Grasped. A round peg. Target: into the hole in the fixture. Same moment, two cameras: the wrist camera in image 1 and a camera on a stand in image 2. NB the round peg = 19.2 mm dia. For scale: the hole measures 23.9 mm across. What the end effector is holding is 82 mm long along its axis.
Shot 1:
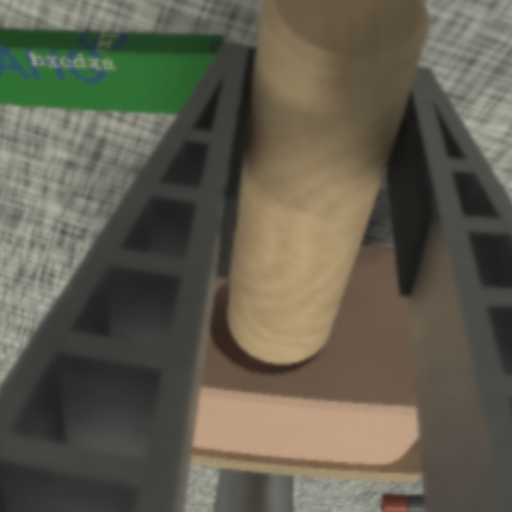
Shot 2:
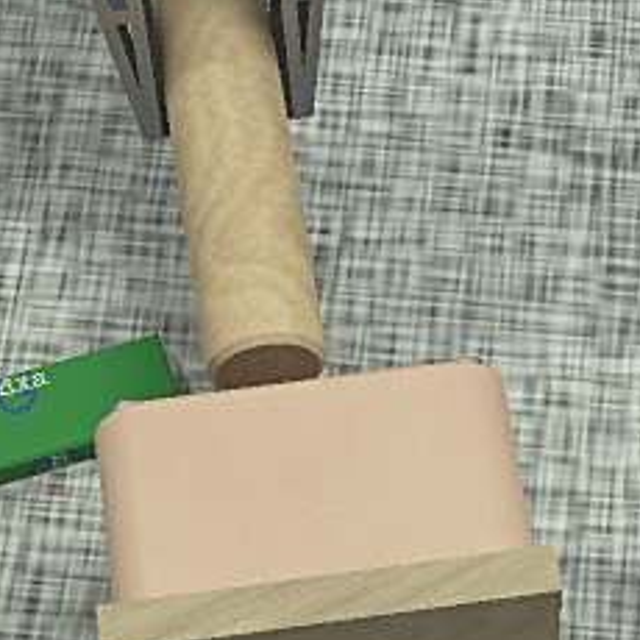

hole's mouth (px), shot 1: x=268, y=317
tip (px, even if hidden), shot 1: x=279, y=319
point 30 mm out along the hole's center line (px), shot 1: x=286, y=241
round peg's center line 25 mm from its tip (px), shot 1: x=293, y=255
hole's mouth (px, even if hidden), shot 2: x=268, y=441
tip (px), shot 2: x=268, y=371
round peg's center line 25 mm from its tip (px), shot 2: x=246, y=238
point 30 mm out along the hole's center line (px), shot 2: x=245, y=280
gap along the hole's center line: 10 mm
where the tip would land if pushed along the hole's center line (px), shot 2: x=275, y=424
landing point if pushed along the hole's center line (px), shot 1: x=274, y=340
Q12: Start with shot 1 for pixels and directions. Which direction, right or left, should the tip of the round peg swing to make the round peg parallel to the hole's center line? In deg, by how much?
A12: 1 degree left
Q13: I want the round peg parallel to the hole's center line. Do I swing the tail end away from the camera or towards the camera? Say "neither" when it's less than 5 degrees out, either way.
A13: neither
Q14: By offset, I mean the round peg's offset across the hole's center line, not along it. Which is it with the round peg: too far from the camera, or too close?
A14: Too close to the camera, 5 mm.
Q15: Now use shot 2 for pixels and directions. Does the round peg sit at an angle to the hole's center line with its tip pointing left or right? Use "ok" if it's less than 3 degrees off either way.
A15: ok
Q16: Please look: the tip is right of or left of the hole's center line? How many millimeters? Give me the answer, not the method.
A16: 1 mm right
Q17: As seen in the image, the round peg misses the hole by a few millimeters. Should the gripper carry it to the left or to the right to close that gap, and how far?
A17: To the left, 1 mm
